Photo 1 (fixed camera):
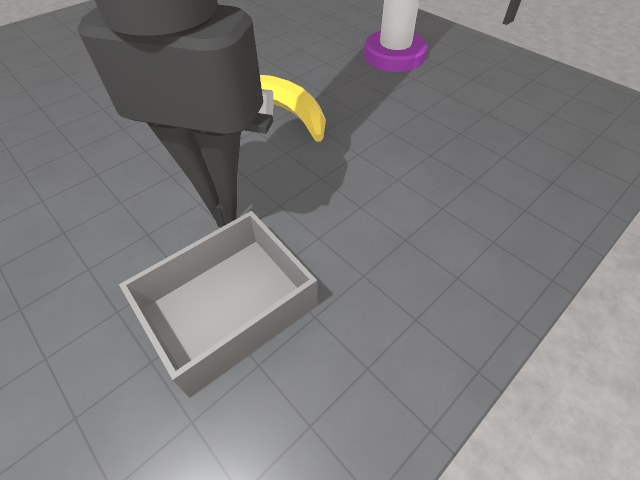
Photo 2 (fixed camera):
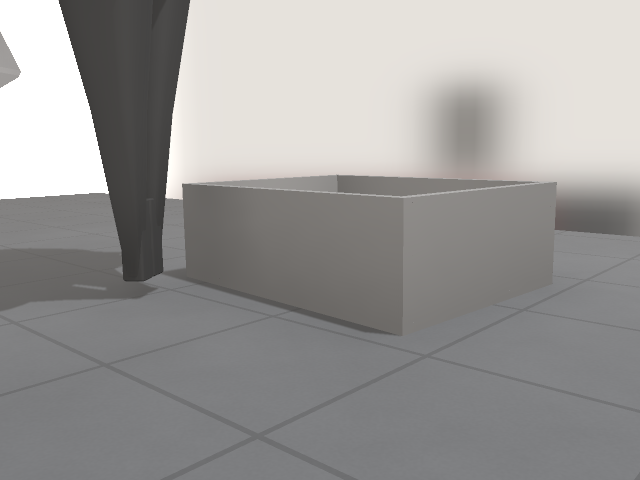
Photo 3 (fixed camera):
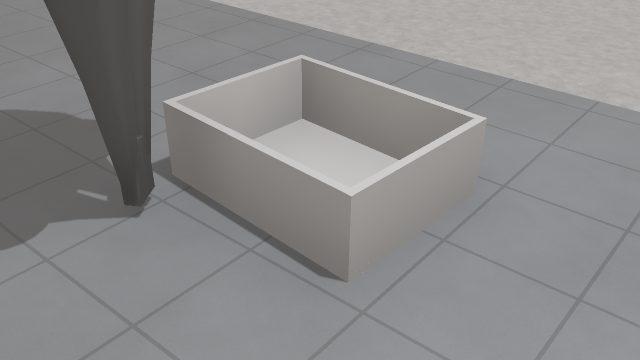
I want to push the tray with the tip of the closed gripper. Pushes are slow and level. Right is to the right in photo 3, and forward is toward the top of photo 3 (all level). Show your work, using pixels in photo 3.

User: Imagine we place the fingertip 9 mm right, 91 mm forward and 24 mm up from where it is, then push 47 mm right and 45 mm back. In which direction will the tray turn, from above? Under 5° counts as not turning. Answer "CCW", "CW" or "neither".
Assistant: Center of mass: (320, 158)
Path: (190, 70) to (269, 103)
The line of the push goes through the center of mass.
That leaves almost no lever to turn it.
Answer: neither
